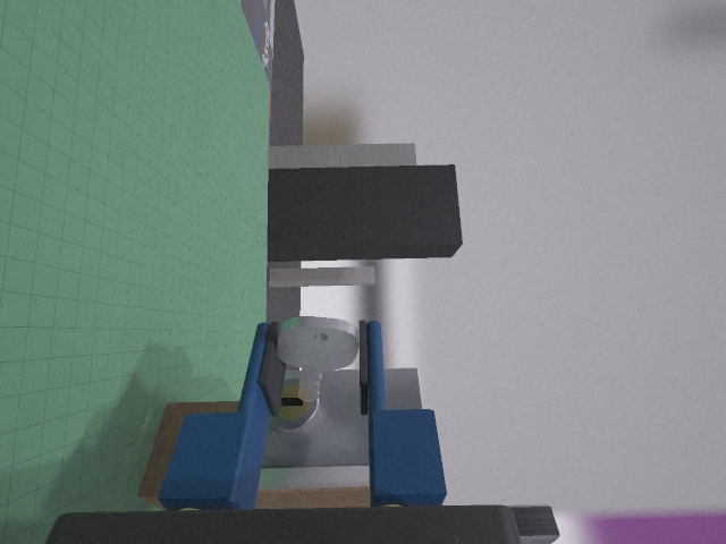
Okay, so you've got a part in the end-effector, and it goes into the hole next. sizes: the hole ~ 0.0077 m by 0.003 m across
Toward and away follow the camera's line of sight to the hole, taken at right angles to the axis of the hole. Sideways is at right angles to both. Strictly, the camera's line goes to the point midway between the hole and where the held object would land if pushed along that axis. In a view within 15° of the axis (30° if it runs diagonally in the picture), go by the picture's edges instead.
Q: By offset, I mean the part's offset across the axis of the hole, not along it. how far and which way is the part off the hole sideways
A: 5 mm right

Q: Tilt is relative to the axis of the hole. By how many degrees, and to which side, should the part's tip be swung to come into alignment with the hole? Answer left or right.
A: 11 degrees, right

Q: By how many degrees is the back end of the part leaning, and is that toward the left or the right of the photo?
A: 11°, toward the right.
